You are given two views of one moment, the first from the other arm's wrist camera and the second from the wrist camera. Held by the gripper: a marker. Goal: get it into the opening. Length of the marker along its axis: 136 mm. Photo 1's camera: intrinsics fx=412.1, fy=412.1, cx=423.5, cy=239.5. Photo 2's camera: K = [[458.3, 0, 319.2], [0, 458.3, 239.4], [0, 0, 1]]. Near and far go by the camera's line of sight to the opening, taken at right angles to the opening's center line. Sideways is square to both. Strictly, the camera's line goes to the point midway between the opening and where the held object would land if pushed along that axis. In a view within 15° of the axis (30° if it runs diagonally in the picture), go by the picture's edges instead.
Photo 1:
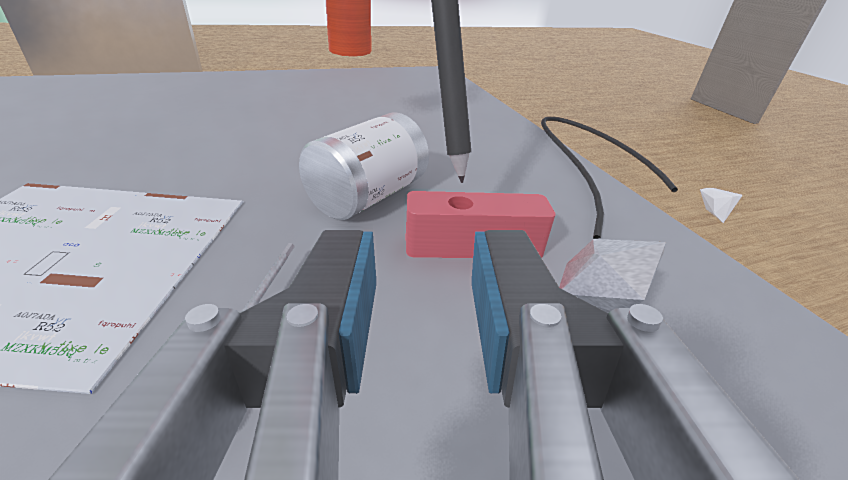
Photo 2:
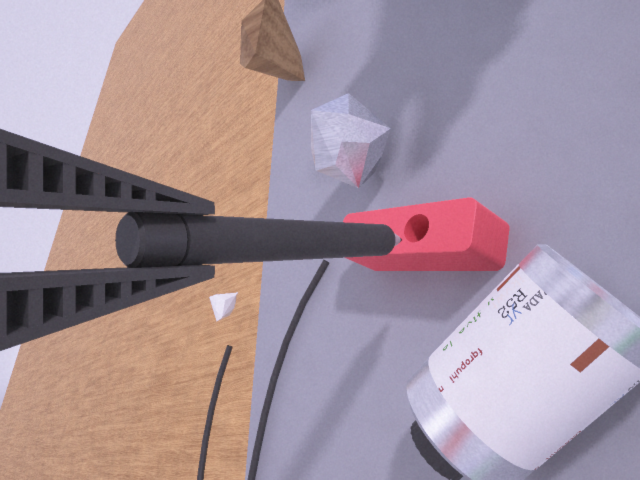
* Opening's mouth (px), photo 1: [460, 202]
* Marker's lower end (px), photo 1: [462, 182]
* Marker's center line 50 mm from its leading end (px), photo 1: [453, 94]
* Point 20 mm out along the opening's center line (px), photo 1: [464, 172]
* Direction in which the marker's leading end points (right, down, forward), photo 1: [0.12, 0.95, 0.30]
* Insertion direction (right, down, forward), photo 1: [-0.06, 0.81, 0.59]
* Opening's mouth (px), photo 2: [416, 228]
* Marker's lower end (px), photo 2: [401, 239]
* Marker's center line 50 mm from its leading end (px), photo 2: [337, 239]
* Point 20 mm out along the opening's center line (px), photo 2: [390, 213]
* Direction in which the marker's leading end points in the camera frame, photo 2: [0.64, 0.00, 0.77]
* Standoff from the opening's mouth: 8 mm
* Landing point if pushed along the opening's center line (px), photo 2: [411, 245]
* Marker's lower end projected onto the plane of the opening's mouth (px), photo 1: [460, 195]
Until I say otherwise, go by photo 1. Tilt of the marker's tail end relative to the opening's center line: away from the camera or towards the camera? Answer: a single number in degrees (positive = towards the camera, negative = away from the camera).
-17.2
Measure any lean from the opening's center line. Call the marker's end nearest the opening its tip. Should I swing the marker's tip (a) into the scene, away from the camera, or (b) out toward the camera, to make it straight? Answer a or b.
a
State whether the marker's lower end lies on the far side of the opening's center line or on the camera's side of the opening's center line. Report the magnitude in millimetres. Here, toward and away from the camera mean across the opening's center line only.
Far side, 9 mm
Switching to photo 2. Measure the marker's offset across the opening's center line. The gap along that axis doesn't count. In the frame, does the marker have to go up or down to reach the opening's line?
It has to go up in the frame.
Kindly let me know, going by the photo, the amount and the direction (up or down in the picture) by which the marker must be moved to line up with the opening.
Up, 9 mm
